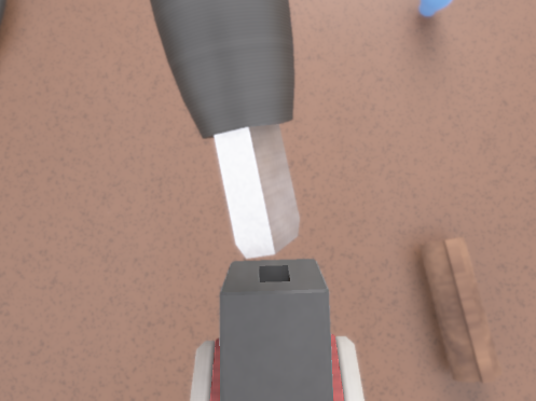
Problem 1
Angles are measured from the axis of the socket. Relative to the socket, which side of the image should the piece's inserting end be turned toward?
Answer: Left
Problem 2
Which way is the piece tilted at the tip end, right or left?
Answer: Right
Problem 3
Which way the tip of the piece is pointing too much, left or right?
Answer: It points too much to the right.
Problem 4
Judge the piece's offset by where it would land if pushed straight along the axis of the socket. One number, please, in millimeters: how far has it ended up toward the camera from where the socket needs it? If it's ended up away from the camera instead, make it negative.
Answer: +20.7 mm
